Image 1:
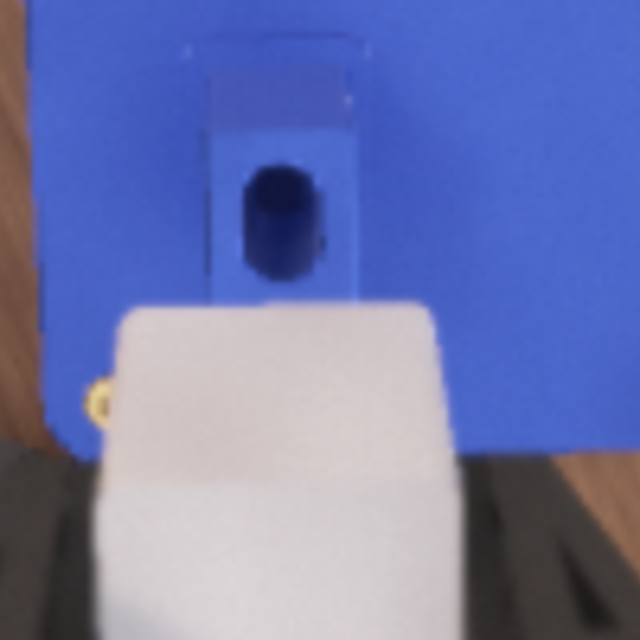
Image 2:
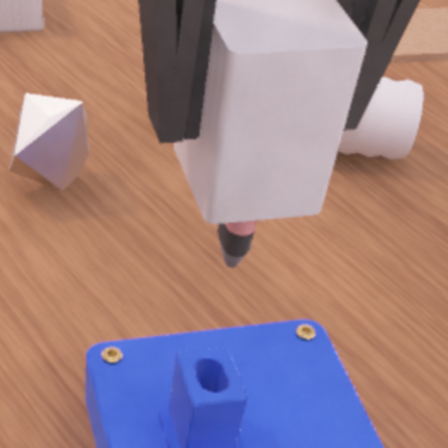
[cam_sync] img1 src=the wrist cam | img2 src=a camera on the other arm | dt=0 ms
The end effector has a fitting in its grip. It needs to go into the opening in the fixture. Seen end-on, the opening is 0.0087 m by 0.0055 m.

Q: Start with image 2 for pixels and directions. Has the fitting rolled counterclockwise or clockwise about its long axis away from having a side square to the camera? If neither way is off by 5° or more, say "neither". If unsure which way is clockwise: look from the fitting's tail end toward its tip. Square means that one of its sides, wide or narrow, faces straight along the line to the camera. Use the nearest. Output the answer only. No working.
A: counterclockwise

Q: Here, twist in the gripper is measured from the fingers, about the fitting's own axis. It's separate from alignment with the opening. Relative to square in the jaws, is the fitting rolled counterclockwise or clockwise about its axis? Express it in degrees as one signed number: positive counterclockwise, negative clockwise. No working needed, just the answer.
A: 0
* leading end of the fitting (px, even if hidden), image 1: [276, 365]
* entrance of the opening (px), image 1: [280, 224]
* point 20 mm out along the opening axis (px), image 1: [283, 328]
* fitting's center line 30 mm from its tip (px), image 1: [280, 586]
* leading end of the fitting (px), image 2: [229, 261]
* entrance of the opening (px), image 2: [211, 374]
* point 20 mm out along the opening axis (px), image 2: [226, 291]
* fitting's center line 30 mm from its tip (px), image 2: [263, 79]
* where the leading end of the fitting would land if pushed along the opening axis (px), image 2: [209, 374]
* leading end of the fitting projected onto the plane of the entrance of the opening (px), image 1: [274, 225]

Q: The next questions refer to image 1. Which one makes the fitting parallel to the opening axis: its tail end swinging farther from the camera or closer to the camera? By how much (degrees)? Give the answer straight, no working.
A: 0°
